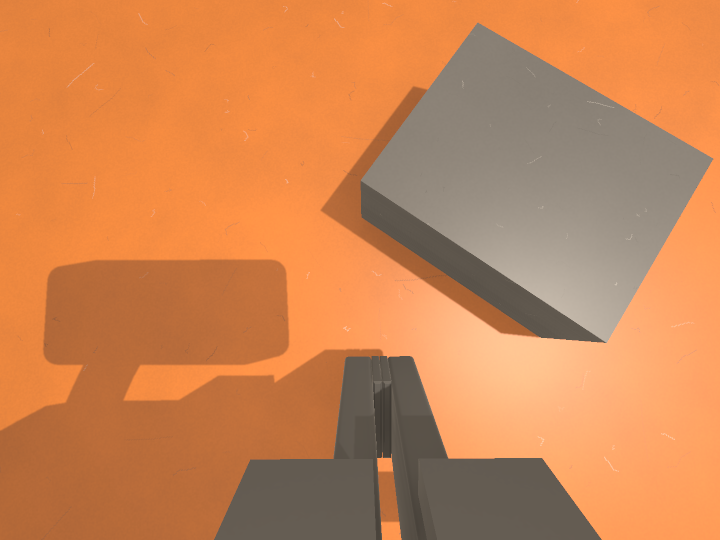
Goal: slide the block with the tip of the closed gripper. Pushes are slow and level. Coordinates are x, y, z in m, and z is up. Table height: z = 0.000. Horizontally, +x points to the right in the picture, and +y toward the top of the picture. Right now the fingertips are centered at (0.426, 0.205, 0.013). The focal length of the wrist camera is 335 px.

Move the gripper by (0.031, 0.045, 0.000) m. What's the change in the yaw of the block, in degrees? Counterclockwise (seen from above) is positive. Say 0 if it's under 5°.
0

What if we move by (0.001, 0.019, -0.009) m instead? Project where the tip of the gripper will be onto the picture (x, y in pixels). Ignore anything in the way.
(379, 323)
